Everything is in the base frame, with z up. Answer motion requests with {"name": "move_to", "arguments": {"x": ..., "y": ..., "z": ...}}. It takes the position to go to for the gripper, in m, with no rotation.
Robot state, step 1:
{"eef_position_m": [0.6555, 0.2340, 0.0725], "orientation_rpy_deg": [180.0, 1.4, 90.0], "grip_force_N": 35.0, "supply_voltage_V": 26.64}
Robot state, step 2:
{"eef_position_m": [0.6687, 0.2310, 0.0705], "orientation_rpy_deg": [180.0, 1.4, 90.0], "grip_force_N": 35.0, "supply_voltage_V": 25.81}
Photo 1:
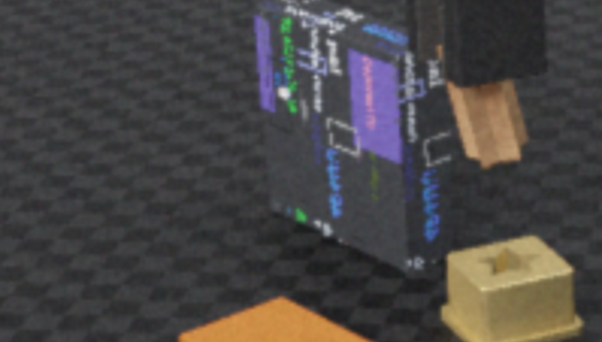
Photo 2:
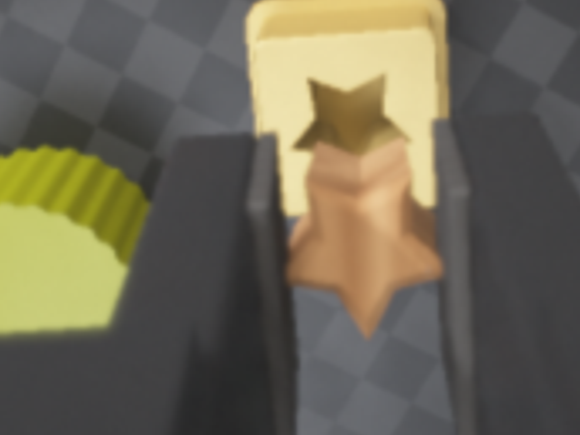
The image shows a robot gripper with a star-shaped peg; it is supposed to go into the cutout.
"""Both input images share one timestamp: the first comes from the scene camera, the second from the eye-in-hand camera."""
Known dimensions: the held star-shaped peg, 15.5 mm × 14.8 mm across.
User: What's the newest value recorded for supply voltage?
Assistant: 25.81 V

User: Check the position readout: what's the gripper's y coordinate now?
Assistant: 0.2310 m

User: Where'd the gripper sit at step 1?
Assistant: [0.6555, 0.2340, 0.0725]
